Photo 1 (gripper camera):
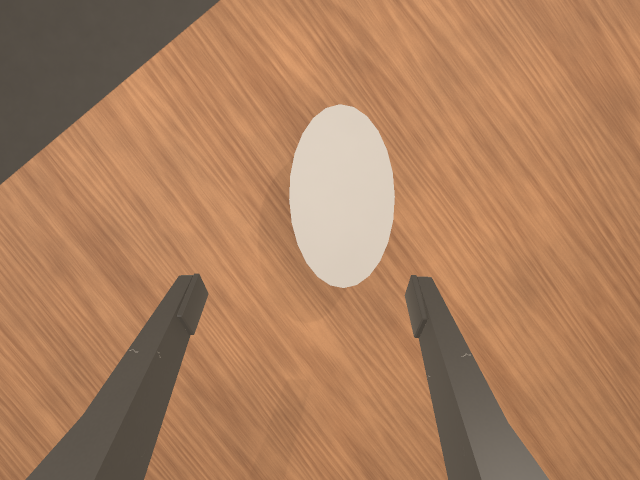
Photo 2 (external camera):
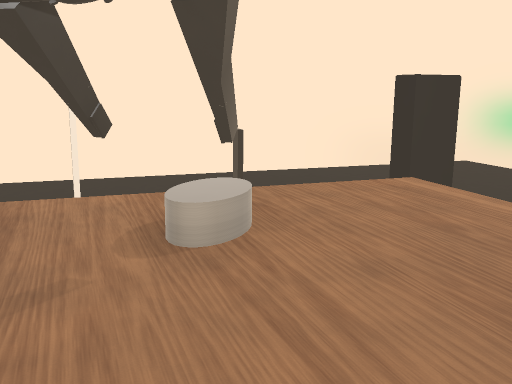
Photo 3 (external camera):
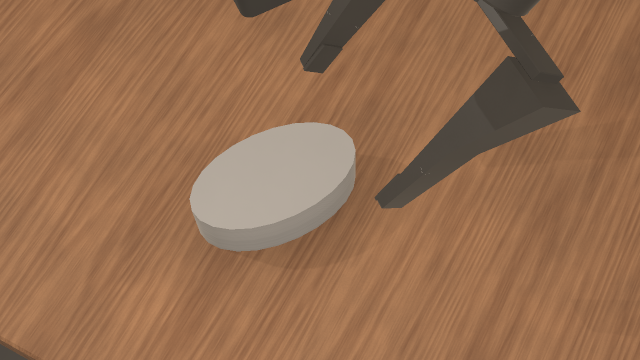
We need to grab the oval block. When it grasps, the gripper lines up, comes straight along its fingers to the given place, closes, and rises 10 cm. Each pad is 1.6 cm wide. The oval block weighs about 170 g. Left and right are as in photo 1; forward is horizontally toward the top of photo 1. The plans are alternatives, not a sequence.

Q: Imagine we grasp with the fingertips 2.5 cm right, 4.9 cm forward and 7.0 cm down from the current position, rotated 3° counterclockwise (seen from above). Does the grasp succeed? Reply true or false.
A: true

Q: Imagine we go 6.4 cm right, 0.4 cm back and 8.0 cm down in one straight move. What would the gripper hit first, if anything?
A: The oval block

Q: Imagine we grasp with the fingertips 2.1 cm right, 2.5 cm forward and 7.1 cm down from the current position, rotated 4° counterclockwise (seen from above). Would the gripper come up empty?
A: No

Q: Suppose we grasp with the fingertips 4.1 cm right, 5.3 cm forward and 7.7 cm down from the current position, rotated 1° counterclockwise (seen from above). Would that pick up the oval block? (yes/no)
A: no

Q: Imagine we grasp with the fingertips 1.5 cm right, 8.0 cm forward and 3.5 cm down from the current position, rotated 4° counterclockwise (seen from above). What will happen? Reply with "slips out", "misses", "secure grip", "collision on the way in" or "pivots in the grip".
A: misses

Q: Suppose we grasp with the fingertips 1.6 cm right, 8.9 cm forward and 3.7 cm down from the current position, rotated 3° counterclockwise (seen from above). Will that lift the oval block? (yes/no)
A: no

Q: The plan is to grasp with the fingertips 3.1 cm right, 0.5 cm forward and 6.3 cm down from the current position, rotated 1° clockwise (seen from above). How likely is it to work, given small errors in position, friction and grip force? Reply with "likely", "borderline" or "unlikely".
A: borderline

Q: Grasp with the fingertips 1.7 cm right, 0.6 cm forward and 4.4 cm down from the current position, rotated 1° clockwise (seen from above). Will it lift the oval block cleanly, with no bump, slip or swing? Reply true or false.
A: false

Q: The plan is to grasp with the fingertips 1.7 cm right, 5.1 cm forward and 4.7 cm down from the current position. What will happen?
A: It's held firmly, and lifts cleanly.

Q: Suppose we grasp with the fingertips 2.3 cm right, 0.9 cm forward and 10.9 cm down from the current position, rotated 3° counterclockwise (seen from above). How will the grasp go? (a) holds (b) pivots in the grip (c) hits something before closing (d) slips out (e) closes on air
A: c

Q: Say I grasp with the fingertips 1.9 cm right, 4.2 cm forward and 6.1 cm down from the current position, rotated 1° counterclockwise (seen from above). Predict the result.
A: It's held firmly, and lifts cleanly.

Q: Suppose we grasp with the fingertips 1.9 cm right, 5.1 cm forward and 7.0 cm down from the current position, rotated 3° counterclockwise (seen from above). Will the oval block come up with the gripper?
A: Yes.

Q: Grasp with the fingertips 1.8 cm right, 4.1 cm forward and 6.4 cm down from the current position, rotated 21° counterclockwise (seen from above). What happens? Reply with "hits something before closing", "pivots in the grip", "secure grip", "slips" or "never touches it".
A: secure grip
